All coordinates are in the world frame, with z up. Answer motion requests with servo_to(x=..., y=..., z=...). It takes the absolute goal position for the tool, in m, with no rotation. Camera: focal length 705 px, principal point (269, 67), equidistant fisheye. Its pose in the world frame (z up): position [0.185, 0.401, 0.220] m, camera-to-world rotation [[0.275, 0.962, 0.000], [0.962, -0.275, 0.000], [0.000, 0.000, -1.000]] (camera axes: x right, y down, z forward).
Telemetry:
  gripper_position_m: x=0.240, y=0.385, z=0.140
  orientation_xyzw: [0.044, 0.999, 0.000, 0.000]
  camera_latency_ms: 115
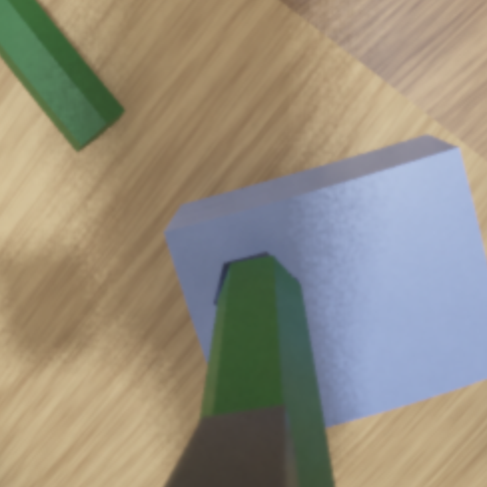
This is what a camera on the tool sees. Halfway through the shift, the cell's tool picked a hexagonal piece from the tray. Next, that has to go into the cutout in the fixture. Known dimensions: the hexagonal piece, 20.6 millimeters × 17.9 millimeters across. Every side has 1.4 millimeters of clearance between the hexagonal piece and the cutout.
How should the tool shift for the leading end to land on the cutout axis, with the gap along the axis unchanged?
servo_to(x=0.245, y=0.382, z=0.140)

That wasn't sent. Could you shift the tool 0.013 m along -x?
servo_to(x=0.227, y=0.385, z=0.140)
